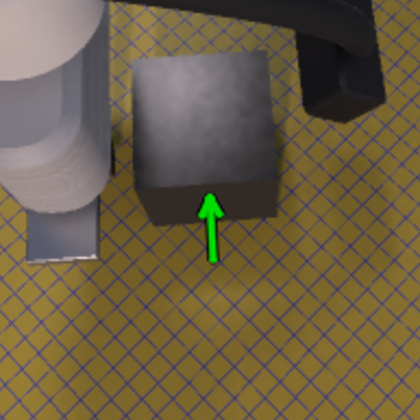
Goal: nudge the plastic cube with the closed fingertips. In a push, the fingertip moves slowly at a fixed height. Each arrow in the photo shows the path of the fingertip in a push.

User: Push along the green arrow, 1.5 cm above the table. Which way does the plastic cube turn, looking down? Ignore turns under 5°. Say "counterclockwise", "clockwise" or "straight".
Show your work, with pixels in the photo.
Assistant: The push goes from (213, 259) to (209, 197).
In the photo, it goes mostly up.
The center of mass is at (207, 142). Projected to the push's height, it's at (210, 152).
The push's line passes through the center of mass.
Pushing up, through the center of mass, slides it with almost no turn.
Answer: straight
